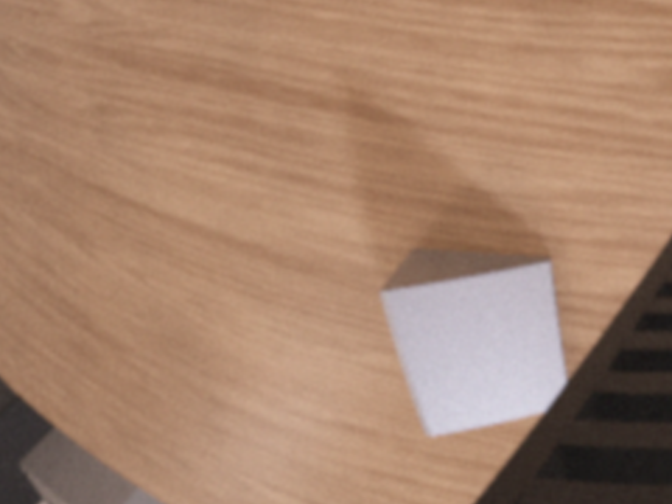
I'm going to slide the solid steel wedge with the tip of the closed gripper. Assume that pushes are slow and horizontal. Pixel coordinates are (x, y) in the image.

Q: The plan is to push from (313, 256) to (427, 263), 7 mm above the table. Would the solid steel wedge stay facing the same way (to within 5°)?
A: No
